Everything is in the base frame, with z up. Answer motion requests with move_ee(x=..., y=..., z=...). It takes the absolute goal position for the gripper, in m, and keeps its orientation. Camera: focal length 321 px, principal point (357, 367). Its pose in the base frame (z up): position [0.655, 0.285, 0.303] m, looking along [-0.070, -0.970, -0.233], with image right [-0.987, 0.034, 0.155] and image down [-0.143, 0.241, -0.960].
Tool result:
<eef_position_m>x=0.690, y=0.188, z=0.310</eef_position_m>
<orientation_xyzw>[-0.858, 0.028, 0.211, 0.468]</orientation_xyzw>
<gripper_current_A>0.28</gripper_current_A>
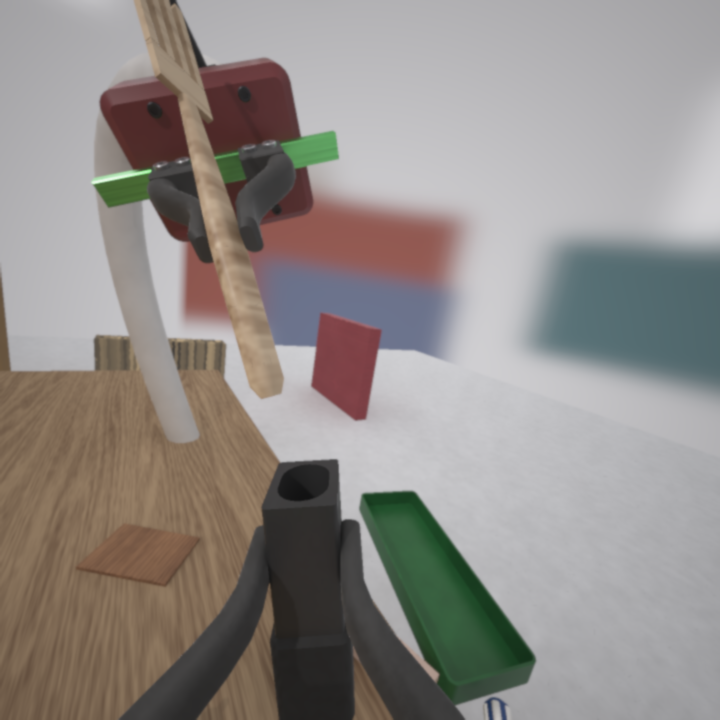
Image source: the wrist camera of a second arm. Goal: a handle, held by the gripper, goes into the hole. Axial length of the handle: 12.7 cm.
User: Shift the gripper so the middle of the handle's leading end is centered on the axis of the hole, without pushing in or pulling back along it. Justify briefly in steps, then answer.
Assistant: Now at x=0.690, y=0.188, z=0.310
Move by x=-0.009, y=0.010, z=0.002
x: 0.690 - 0.009 = 0.681
y: 0.188 + 0.010 = 0.198
z: 0.310 + 0.002 = 0.312
Answer: move_ee(x=0.681, y=0.198, z=0.312)
